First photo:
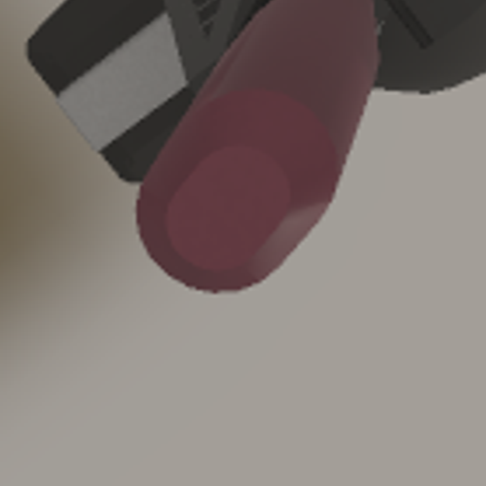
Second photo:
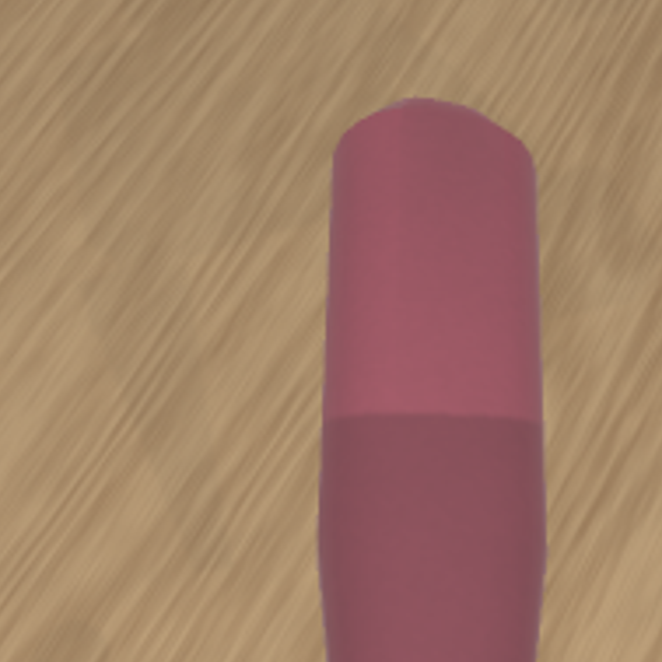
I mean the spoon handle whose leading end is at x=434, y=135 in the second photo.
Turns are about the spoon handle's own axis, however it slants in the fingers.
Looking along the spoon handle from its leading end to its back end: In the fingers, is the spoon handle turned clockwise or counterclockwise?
counterclockwise

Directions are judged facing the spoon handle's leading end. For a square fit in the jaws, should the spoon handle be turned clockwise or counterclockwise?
clockwise
